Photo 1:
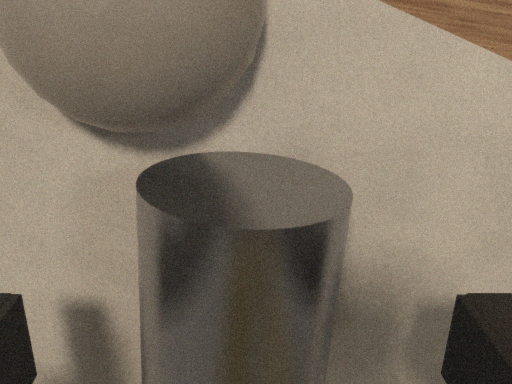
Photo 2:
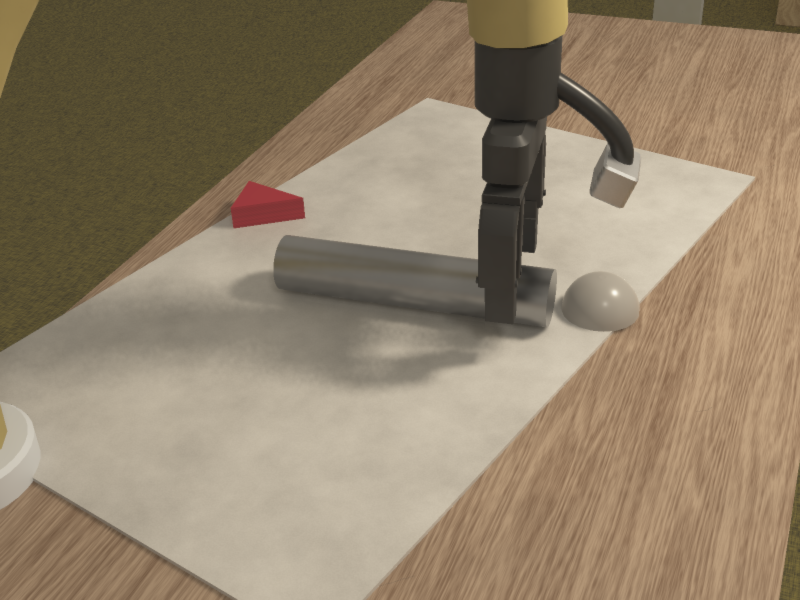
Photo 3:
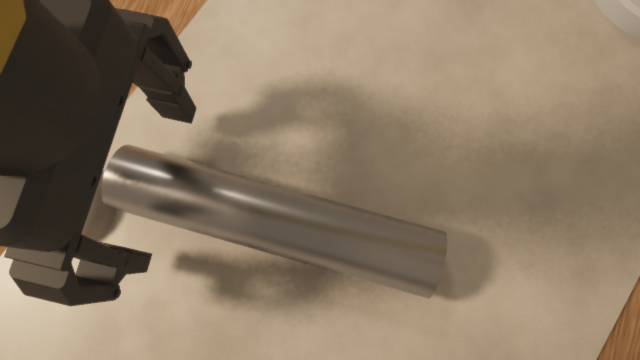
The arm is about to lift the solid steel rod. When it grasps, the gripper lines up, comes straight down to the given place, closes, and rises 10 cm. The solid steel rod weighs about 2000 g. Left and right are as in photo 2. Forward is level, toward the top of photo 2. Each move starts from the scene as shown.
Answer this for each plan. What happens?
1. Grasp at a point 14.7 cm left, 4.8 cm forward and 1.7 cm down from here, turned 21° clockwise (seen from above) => It swings in the fingers, since they grip too far from its center of mass.
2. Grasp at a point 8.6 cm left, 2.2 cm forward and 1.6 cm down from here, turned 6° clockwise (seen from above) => It swings in the fingers, since they grip too far from its center of mass.
